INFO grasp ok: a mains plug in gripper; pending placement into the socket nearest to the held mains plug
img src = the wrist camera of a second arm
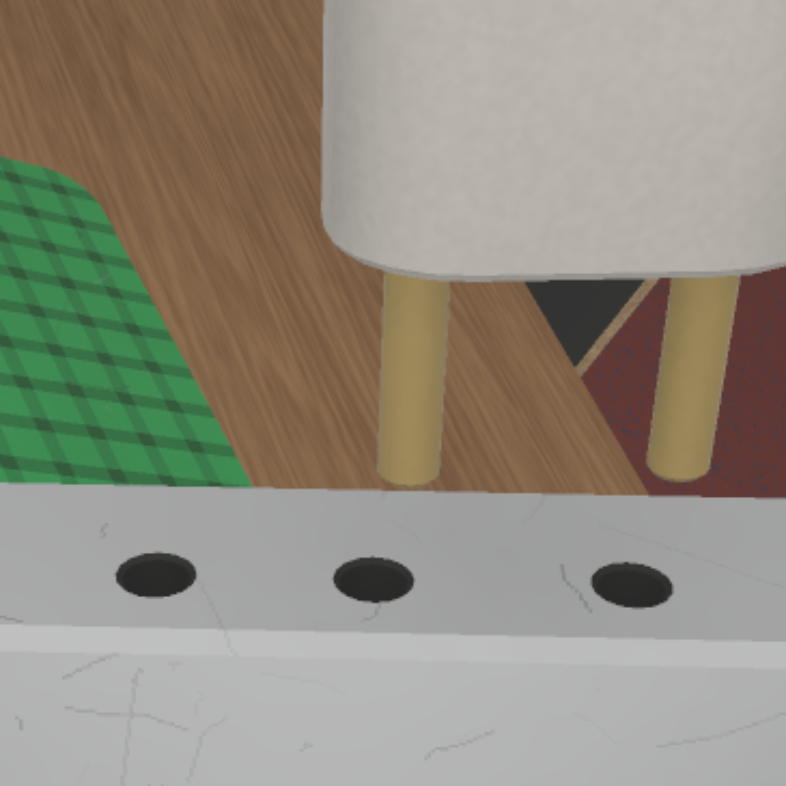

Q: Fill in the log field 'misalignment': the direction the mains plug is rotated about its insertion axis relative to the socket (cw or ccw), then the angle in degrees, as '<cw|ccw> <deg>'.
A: ccw 4.0
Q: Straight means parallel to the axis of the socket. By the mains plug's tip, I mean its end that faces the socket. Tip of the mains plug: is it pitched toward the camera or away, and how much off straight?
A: Toward, 2.8°
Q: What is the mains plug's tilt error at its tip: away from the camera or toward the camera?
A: The tip is off by 2.8° toward the camera.
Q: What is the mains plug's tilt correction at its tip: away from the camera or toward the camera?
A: The tip needs 2.8° away from the camera.
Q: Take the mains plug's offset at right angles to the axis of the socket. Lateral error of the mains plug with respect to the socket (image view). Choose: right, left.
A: Right
